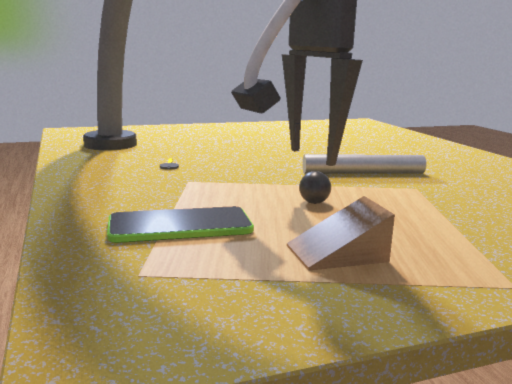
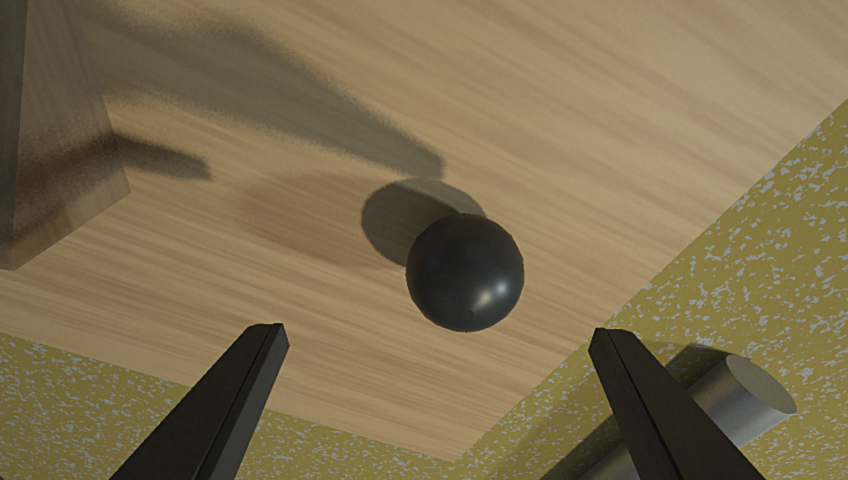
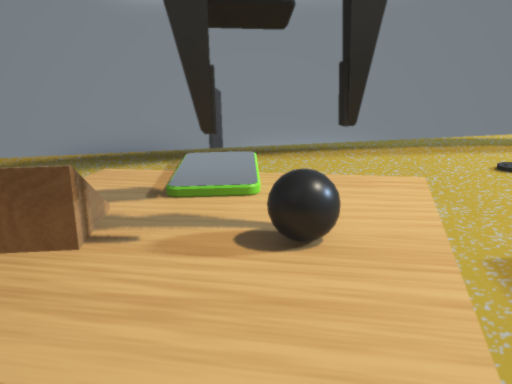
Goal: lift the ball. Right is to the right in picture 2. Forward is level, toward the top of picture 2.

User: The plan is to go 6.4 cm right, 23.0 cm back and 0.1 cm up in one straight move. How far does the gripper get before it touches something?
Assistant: All the way
